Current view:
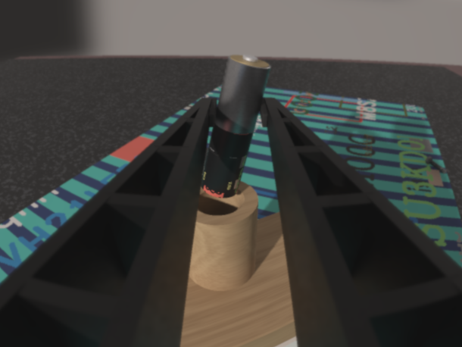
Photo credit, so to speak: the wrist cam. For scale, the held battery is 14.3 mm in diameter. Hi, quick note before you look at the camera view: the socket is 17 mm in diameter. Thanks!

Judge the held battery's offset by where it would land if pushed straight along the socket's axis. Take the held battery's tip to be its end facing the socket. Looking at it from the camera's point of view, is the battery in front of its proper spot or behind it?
behind
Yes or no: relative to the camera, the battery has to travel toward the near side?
Yes
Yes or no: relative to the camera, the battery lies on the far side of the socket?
Yes
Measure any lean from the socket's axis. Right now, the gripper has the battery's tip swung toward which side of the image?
Left
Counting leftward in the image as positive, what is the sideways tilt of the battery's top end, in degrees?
-13°
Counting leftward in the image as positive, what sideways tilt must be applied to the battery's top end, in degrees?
13°
